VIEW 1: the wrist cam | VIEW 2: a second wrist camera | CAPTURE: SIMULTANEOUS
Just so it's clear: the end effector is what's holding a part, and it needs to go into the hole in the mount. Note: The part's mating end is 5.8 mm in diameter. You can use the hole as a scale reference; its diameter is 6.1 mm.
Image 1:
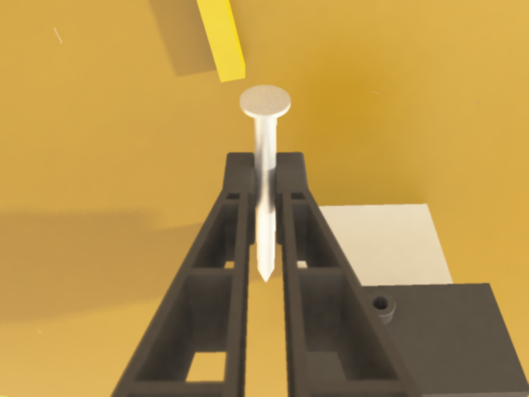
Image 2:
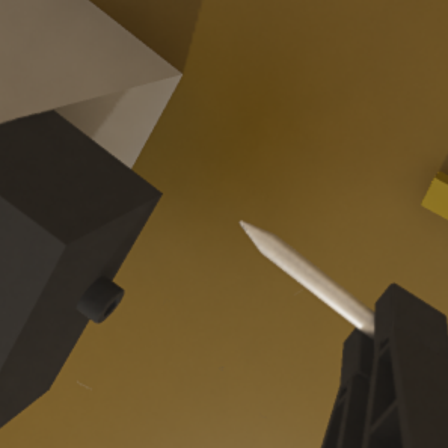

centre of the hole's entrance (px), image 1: [380, 302]
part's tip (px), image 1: [265, 280]
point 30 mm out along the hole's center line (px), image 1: [393, 254]
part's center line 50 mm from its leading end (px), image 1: [265, 183]
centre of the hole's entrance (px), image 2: [111, 307]
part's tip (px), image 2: [240, 221]
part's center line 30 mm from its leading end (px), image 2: [336, 297]
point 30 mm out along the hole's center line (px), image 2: [202, 374]
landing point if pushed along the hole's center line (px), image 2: [186, 180]
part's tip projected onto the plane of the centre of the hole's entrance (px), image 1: [265, 305]
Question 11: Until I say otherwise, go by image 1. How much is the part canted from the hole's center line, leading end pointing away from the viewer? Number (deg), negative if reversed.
1
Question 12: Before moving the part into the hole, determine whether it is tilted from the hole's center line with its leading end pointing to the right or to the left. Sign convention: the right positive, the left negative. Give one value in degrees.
0
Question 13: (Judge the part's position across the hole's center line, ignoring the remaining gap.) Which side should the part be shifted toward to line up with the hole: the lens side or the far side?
the far side
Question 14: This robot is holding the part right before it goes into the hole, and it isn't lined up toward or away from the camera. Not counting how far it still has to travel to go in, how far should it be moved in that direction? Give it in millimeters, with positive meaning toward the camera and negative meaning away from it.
-9.4 mm
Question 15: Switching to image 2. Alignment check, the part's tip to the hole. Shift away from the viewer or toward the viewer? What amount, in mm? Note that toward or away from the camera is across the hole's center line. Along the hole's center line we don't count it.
away, 22.9 mm
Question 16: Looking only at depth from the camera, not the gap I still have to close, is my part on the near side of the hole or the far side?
It's on the near side.
